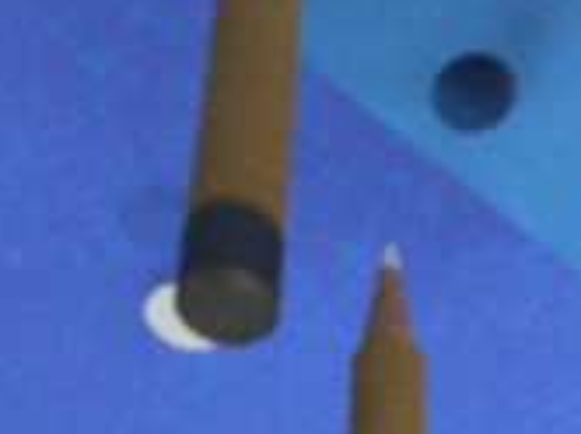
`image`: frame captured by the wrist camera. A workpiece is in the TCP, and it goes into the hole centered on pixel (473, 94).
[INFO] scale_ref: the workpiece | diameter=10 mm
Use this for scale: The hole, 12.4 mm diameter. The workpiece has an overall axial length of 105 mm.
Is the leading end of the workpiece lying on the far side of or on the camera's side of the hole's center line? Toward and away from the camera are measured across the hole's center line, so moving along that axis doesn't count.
far side
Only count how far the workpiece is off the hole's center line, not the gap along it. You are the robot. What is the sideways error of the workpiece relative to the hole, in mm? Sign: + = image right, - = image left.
-12.5 mm
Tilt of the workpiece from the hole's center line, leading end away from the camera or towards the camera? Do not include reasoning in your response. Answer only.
away
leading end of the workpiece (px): (389, 245)
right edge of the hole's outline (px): (516, 92)
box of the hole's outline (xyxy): [431, 52, 516, 133]
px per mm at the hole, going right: 6.9
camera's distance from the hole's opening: 16.1 cm
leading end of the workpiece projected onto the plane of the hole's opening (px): (390, 145)
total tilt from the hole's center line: 1.7°
